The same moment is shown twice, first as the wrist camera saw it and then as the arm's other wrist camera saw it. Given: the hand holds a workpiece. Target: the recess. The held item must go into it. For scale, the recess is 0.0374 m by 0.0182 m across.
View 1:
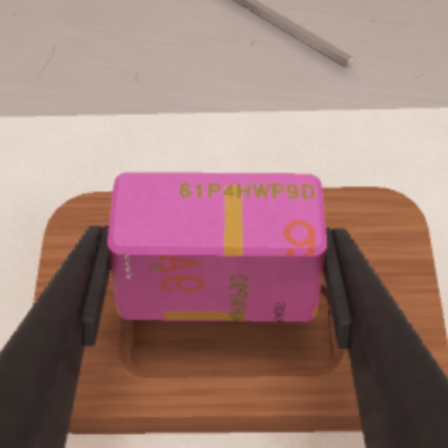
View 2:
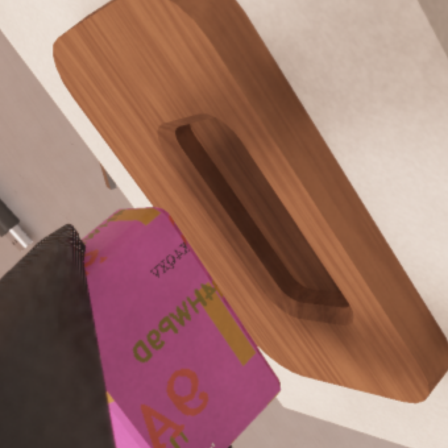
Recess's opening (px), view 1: [230, 318]
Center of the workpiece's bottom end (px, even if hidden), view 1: [216, 281]
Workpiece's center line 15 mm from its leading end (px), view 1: [217, 235]
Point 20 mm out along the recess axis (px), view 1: [226, 261]
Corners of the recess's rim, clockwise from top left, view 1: [134, 276], [327, 273], [334, 364], [127, 367]
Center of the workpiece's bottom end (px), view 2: [202, 297]
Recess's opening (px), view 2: [254, 226]
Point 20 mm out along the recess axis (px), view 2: [168, 312]
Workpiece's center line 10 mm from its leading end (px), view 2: [155, 341]
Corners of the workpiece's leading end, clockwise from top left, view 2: [122, 210], [165, 207], [283, 385], [233, 371]
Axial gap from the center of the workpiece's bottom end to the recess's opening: 14.5 mm
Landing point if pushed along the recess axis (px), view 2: [263, 235]
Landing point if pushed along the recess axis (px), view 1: [220, 322]
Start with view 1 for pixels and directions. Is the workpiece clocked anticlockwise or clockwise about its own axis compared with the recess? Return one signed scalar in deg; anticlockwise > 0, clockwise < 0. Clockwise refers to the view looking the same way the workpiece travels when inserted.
0
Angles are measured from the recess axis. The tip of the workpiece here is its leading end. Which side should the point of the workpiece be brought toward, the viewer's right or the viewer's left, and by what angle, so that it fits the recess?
The viewer's right, 3°
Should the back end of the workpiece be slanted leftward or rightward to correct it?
It should be slanted leftward.
